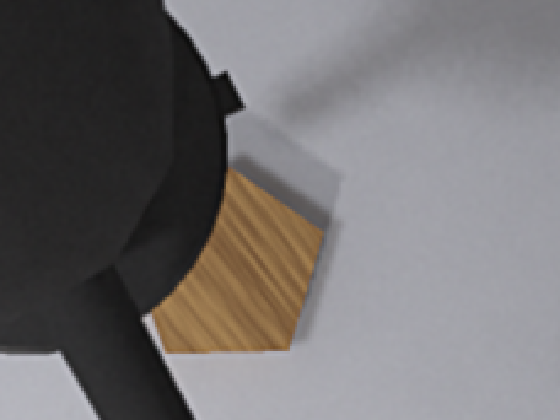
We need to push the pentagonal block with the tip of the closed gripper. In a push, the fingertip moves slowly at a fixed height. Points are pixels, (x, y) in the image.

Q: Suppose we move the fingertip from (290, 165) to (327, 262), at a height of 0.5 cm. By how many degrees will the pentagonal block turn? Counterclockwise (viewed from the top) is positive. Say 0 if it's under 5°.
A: -21
